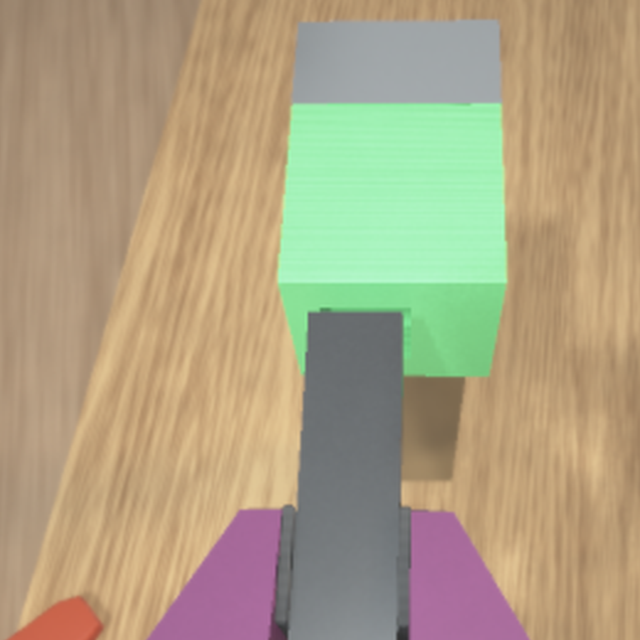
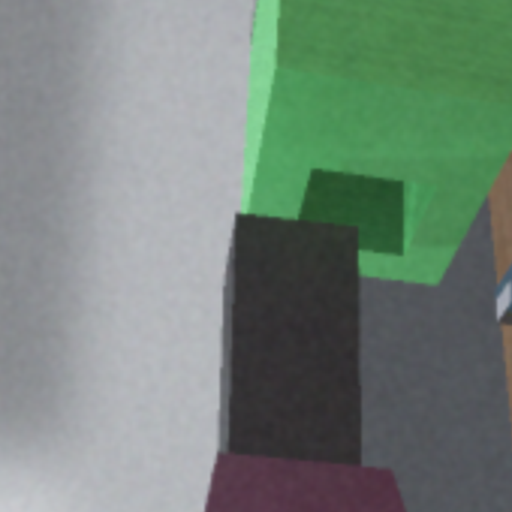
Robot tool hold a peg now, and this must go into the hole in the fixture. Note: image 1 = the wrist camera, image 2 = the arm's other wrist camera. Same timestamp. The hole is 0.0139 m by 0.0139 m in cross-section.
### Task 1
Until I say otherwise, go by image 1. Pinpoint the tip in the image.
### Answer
[358, 336]

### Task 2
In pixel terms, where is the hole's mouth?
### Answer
[367, 333]

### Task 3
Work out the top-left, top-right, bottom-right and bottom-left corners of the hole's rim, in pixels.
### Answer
[319, 307], [411, 307], [411, 357], [328, 357]

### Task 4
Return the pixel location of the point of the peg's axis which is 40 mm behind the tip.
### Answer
[348, 603]

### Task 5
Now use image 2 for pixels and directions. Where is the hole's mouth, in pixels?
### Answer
[360, 214]

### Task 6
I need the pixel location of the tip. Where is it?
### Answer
[288, 253]

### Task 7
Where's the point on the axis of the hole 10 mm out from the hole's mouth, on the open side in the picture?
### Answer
[359, 291]

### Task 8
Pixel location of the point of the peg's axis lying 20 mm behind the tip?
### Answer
[286, 417]

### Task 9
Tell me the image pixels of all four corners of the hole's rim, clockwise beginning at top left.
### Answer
[311, 167], [437, 186], [404, 256], [291, 241]

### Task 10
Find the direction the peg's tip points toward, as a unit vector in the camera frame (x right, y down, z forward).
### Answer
[0.00, -0.95, 0.32]

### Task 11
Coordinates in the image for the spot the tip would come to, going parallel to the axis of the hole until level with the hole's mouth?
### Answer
[290, 209]

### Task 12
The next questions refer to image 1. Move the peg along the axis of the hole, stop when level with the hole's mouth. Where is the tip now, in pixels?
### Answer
[360, 302]

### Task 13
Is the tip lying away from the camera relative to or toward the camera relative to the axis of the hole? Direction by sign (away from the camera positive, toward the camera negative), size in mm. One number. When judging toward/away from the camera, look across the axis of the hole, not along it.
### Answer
-8

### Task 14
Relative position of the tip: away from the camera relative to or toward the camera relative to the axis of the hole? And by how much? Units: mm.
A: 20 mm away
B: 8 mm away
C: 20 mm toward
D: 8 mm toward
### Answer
D

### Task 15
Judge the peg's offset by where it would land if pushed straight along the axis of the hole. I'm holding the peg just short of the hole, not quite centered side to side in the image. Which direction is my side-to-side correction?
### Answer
Rightward.

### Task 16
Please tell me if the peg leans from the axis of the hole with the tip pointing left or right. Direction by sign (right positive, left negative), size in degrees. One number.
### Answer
0

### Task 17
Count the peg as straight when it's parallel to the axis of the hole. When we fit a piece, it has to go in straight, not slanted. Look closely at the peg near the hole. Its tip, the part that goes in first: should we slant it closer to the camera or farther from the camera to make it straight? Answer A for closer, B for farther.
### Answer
B
